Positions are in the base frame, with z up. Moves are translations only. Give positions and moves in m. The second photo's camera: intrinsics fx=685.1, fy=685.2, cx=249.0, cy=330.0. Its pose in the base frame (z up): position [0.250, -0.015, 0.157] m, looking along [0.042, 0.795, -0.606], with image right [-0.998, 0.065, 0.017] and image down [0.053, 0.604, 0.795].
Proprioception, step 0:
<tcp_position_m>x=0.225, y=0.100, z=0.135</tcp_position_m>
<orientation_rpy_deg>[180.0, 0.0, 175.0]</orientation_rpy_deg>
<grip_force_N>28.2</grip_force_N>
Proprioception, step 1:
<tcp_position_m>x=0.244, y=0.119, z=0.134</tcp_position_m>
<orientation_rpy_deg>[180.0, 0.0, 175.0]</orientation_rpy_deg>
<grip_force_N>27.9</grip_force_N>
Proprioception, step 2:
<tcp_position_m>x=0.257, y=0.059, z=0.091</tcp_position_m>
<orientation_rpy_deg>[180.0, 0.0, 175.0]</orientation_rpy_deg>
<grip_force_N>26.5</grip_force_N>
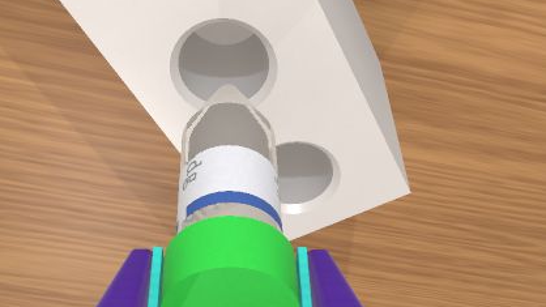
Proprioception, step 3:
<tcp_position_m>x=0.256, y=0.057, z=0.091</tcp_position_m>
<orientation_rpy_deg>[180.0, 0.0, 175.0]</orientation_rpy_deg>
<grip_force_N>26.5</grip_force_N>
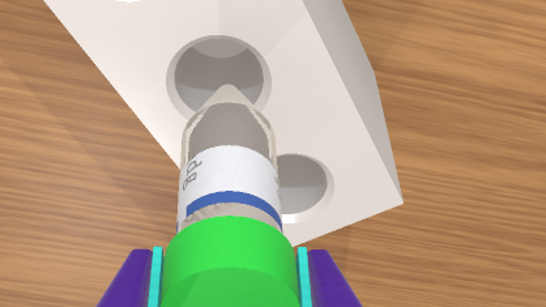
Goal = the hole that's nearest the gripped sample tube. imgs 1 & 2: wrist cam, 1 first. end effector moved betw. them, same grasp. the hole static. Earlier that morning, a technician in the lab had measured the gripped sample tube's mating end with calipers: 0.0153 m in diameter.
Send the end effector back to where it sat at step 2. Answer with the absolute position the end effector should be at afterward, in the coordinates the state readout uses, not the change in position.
x=0.257, y=0.059, z=0.091
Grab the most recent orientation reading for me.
[180.0, 0.0, 175.0]
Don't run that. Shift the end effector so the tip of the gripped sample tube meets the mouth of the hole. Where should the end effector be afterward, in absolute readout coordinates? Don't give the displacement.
x=0.258, y=0.056, z=0.089
